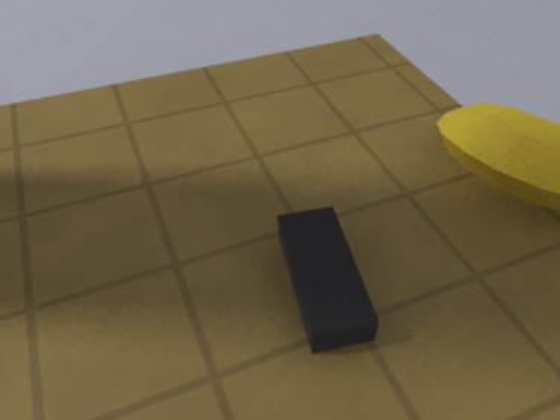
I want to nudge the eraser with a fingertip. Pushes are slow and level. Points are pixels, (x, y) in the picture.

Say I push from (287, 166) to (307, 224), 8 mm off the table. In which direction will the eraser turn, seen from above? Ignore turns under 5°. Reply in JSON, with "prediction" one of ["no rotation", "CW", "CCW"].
{"prediction": "no rotation"}
